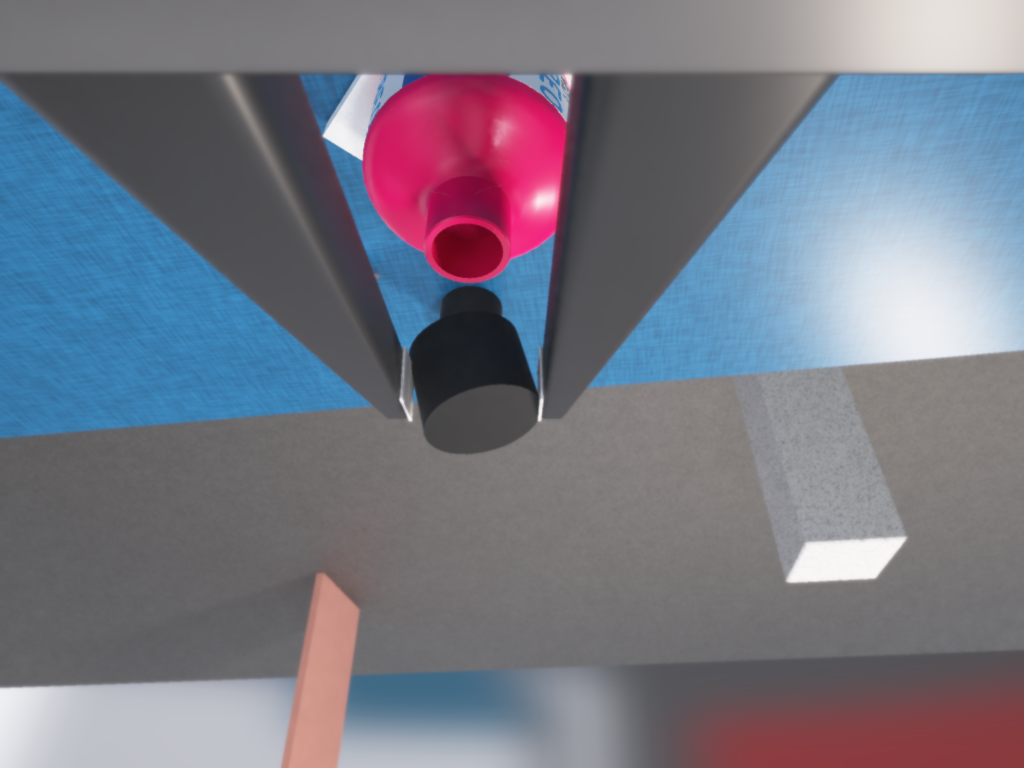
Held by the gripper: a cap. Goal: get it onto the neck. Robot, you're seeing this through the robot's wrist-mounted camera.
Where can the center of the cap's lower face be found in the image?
(464, 349)
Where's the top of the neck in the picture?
(467, 251)
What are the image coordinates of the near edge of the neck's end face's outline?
(469, 218)
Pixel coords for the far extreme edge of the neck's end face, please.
(465, 282)
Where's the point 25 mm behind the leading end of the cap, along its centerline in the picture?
(483, 421)
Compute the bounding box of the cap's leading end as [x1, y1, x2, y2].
[408, 310, 518, 383]
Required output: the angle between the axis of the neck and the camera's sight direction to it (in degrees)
41°
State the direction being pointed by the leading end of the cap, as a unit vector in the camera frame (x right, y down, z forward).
[-0.24, -0.79, 0.57]
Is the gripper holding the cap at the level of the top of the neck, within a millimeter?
No
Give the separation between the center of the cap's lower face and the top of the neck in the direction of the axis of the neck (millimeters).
35 mm
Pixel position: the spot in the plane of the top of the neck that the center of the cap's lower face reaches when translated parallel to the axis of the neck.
(469, 266)
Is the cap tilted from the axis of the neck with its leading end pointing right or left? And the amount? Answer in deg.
Left, 14°
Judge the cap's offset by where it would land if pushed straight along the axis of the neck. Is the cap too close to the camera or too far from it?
Too far
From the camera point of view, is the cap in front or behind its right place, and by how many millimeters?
Behind, 6 mm
